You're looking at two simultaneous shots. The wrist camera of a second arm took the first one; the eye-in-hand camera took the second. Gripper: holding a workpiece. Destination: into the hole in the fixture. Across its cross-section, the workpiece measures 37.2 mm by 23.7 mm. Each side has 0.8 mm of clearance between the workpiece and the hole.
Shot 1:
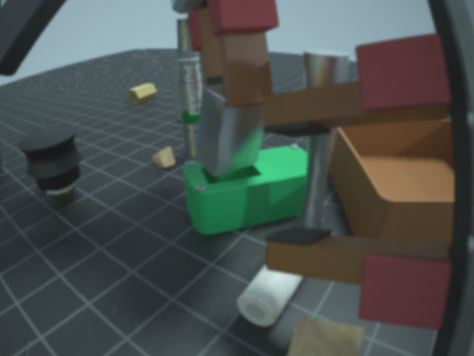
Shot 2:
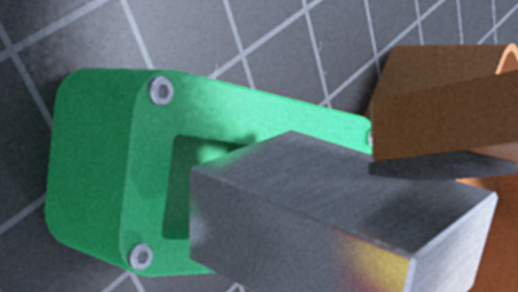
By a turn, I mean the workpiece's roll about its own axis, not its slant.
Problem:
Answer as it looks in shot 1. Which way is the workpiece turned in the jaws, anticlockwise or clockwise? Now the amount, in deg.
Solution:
Anticlockwise, 21.6°
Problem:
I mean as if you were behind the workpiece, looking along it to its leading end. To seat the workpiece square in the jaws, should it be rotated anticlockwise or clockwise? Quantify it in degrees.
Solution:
Clockwise, 21.6°
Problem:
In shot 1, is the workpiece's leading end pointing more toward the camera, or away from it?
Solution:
Away
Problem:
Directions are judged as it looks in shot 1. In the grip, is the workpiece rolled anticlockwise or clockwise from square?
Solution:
Anticlockwise
